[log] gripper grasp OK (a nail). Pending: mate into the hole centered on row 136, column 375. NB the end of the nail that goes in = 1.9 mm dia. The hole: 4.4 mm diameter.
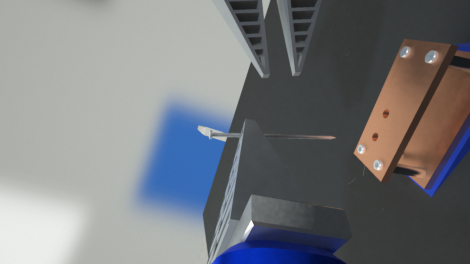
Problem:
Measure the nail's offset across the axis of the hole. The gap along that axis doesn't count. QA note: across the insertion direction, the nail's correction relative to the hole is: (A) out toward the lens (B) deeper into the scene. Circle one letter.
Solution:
A
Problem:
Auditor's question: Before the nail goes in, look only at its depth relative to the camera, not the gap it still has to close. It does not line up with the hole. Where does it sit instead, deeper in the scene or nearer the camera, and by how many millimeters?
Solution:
Deeper in the scene, 5.0 mm
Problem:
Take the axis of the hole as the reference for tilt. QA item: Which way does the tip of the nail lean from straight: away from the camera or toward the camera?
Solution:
The tip leans 7° away from the camera.
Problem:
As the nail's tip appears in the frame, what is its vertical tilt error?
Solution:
Tip tilted up
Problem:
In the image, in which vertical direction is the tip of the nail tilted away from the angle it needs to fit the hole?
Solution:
Up
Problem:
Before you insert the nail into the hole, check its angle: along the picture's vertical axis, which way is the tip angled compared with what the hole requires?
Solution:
Up
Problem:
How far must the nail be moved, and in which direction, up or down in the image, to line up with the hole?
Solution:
4.0 mm up
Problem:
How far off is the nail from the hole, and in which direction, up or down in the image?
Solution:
4.0 mm down
